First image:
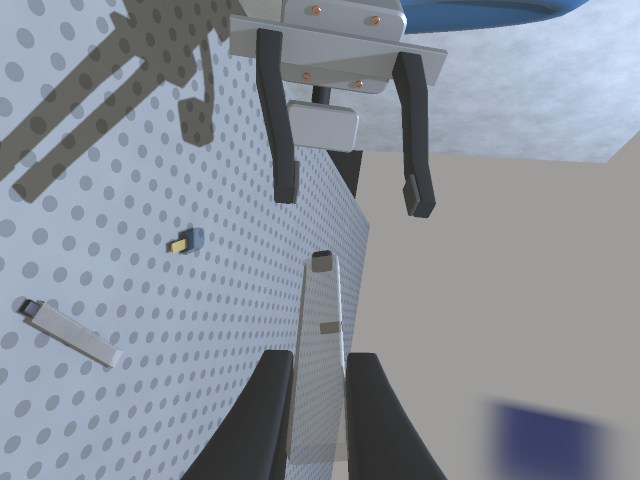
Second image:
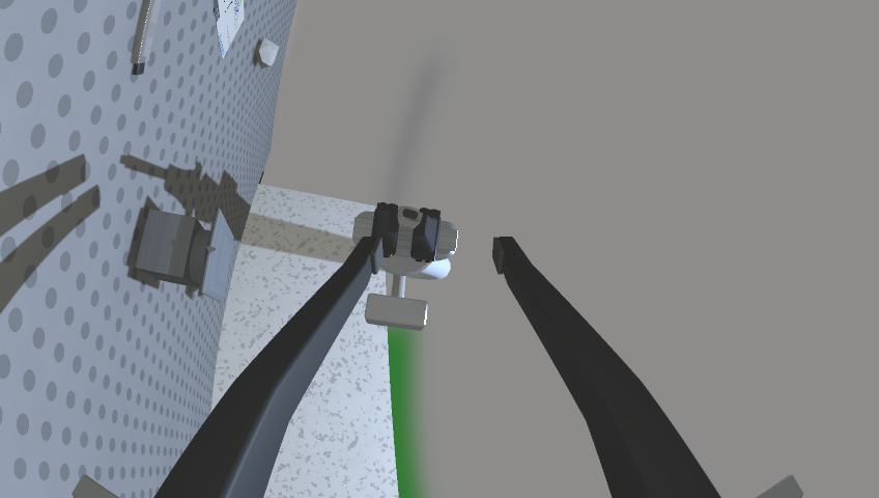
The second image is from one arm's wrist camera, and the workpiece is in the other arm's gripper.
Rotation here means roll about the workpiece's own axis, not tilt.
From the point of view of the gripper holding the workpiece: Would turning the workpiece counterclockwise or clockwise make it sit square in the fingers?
Clockwise
